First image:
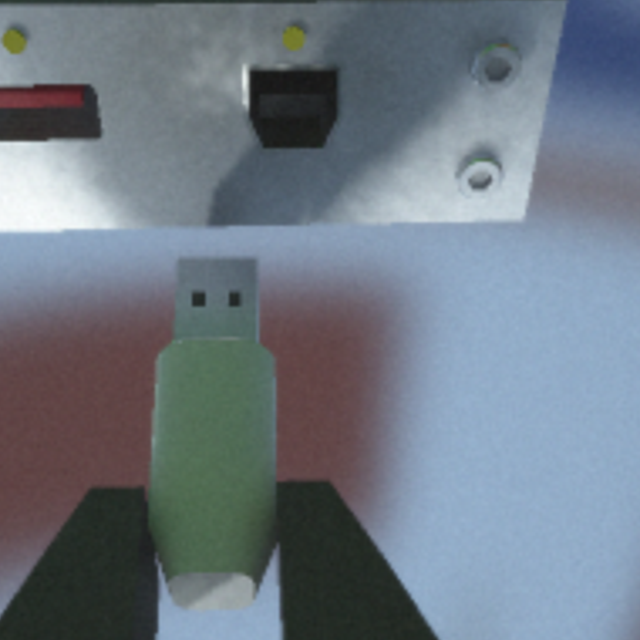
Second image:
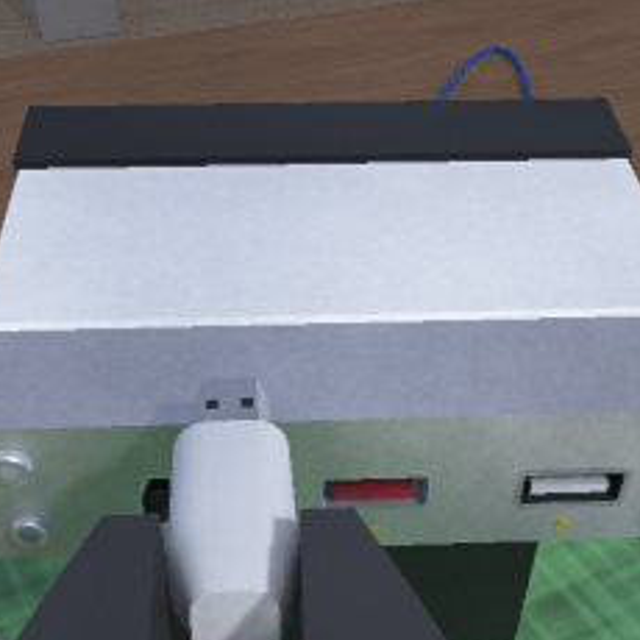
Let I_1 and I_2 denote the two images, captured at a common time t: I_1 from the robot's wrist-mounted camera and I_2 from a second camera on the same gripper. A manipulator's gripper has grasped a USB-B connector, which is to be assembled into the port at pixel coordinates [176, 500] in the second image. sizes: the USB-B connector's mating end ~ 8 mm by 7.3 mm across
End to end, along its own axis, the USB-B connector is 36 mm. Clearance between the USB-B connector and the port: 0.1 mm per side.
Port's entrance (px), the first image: [293, 109]
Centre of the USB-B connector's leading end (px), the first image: [219, 282]
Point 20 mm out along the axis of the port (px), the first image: [305, 228]
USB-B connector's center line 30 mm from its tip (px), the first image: [213, 535]
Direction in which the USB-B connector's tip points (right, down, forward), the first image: [-0.03, -0.86, 0.52]
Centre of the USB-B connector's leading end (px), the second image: [231, 407]
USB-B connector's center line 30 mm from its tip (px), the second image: [234, 582]
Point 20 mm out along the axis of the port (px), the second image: [168, 632]
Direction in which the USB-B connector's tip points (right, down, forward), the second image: [-0.08, -0.59, 0.80]
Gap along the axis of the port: 3 mm
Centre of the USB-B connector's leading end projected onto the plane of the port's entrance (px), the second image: [231, 390]
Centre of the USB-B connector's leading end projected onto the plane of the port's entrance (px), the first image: [220, 266]

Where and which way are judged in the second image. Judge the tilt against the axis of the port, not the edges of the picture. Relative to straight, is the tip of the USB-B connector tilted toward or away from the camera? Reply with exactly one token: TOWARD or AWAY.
AWAY

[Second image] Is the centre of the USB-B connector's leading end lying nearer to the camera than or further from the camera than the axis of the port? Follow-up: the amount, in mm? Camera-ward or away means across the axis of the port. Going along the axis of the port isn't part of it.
Nearer, 18 mm

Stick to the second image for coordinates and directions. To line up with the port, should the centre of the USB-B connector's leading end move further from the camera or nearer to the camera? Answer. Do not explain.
Further

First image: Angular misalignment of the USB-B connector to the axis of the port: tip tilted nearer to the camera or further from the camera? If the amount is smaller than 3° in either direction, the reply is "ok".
Nearer

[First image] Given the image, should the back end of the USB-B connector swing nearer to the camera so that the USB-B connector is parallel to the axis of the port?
Yes
